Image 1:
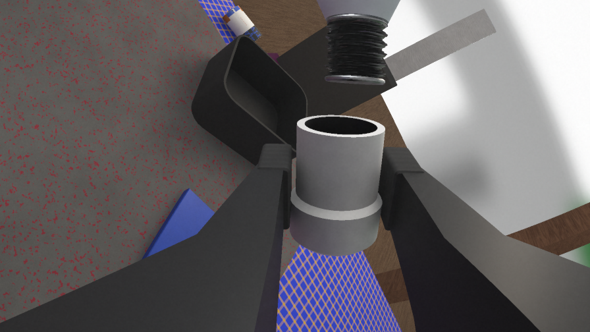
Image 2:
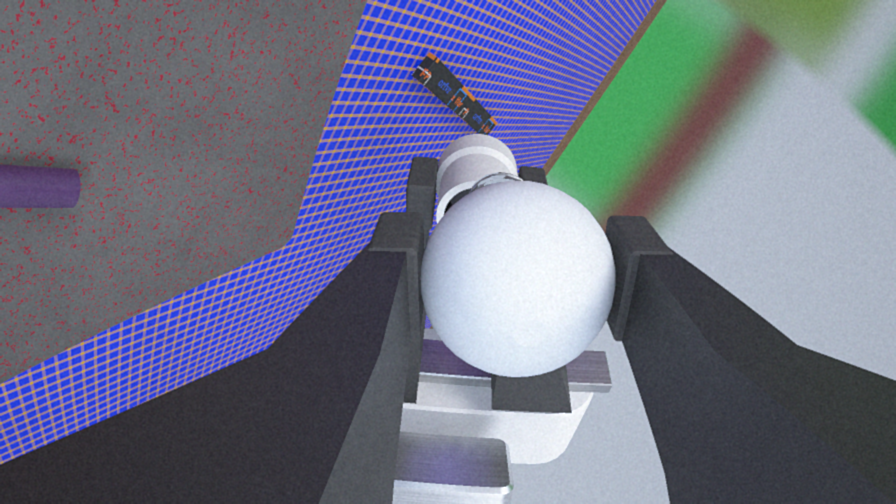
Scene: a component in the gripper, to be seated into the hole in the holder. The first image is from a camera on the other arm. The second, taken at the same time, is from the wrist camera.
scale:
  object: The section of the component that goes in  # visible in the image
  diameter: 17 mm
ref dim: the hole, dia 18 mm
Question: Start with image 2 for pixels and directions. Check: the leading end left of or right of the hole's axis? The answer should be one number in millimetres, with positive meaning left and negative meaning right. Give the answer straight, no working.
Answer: -5.8
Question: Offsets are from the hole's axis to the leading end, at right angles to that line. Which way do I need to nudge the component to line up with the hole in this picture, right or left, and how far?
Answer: Left, 5.8 mm
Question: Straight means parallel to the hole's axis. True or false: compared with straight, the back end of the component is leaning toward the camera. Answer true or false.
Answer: true
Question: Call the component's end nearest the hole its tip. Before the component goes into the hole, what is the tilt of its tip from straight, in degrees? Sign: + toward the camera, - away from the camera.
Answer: -9°
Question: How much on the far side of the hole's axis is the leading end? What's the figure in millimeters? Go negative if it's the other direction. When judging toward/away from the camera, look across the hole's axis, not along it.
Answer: -8.8
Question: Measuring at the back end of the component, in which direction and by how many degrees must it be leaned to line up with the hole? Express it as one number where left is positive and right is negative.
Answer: +3°
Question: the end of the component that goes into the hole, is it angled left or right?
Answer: left
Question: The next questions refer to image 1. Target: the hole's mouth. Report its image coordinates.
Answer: [341, 124]
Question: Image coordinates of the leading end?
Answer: [354, 82]
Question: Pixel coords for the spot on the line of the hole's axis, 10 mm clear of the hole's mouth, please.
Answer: [343, 84]
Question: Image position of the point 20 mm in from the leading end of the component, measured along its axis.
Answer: [357, 10]
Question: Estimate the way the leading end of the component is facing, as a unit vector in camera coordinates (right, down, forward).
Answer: [-0.04, 0.97, 0.23]
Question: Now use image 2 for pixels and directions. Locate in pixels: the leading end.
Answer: [500, 204]
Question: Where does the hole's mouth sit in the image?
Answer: [477, 218]
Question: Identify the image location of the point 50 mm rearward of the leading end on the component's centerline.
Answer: [527, 319]
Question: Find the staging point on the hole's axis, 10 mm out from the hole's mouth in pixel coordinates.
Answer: [477, 238]
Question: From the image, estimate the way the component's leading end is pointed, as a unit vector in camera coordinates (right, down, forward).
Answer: [0.02, -0.44, 0.90]
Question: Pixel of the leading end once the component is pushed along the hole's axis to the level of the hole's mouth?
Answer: [498, 187]
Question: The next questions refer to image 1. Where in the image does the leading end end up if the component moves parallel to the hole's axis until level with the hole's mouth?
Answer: [352, 116]
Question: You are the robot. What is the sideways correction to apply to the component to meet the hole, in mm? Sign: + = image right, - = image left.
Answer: -2.9 mm
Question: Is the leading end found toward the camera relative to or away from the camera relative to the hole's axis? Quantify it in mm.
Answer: away, 10.1 mm
